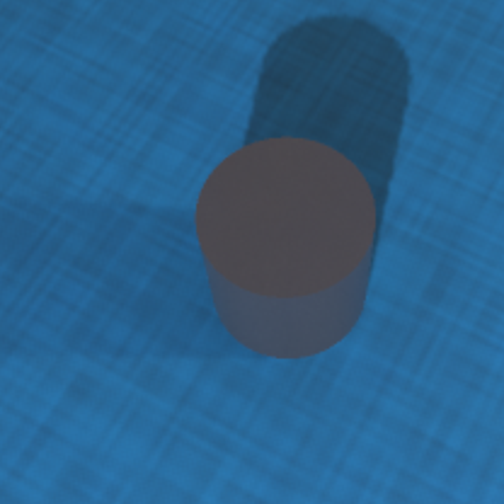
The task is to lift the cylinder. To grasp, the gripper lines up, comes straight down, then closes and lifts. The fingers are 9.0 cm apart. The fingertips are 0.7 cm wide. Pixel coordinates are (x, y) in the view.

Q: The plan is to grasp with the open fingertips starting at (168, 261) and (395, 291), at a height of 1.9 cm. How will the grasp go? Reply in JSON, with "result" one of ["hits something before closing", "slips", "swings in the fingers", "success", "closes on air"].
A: {"result": "success"}
